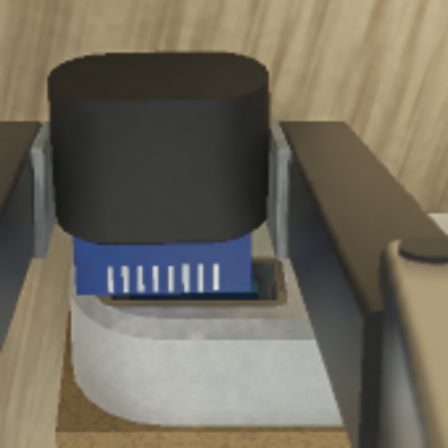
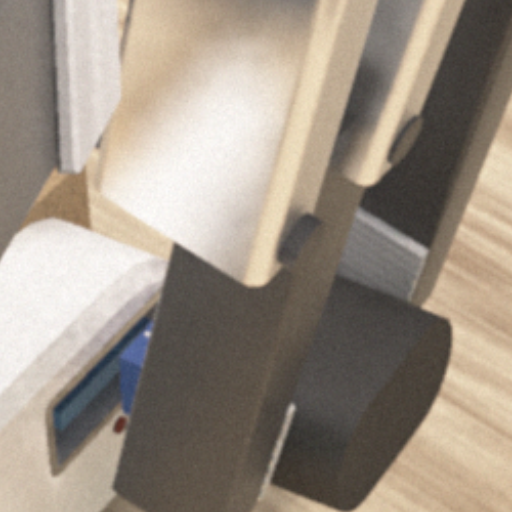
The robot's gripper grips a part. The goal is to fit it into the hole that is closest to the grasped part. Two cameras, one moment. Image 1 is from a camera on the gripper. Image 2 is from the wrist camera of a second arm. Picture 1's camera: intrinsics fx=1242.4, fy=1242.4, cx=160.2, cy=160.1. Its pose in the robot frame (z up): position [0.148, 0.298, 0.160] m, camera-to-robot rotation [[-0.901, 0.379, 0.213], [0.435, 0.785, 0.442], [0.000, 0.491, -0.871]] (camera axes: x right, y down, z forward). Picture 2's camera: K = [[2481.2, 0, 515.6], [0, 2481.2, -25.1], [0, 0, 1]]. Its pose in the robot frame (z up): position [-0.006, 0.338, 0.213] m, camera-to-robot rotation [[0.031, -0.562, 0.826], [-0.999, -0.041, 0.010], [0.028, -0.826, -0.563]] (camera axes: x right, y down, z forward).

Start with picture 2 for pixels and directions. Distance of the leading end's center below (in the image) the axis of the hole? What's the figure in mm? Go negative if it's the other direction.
-7.2
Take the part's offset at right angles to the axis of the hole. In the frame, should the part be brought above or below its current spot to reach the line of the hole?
Below
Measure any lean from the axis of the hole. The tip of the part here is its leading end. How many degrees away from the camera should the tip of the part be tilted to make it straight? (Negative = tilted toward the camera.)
2°
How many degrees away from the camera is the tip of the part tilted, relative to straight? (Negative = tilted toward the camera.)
-2°
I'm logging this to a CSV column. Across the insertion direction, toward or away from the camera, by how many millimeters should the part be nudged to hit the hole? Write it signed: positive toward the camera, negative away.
-2.6
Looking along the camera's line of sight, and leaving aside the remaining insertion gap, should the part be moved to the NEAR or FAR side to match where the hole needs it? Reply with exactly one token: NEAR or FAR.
FAR
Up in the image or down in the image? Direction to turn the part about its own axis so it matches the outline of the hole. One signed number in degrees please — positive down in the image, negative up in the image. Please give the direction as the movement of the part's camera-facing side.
0
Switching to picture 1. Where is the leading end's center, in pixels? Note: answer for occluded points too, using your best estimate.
(163, 276)
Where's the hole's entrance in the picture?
(193, 281)
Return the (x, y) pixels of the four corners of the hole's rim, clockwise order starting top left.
(111, 262), (273, 262), (278, 300), (109, 300)
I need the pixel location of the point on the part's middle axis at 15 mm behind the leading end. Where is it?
(160, 165)
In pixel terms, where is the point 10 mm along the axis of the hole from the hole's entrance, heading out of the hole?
(194, 213)
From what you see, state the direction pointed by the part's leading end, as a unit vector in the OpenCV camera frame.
[0.02, 0.89, 0.46]
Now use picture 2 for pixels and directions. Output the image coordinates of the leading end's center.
(174, 324)
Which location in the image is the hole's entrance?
(114, 376)
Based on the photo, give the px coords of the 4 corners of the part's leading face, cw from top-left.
(226, 238), (227, 293), (120, 413), (118, 356)
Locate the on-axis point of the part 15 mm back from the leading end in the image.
(300, 374)
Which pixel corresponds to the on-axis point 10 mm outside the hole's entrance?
(194, 409)
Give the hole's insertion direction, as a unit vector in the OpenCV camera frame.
[-0.89, -0.28, 0.37]
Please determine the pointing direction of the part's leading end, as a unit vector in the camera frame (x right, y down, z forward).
[-0.90, -0.30, 0.33]
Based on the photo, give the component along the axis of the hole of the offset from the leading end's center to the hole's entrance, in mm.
5.4
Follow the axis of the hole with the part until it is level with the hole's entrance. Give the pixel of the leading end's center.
(131, 306)
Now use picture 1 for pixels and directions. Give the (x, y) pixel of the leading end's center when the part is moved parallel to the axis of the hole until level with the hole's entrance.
(163, 313)
